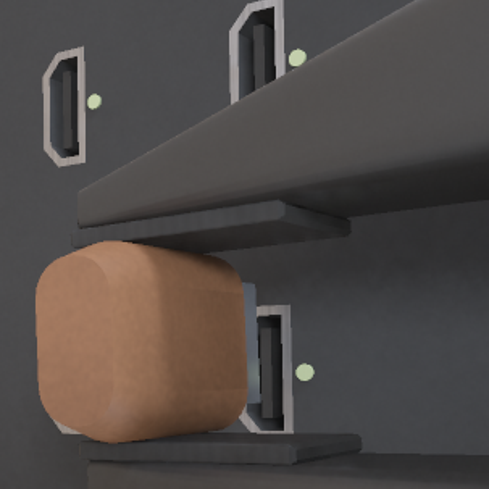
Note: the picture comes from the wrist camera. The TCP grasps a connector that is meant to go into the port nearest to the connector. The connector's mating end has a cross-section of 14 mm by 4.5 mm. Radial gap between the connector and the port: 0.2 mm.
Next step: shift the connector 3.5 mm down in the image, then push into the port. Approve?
Yes. It's already straight, so go ahead.
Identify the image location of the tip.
(240, 344)
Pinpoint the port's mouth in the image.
(263, 372)
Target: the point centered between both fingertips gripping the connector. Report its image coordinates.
(117, 345)
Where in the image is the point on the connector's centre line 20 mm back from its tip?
(154, 342)
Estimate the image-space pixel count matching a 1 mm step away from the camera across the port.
7.8
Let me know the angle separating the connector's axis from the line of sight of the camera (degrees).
25.8
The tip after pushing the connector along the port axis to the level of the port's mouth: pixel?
(263, 345)
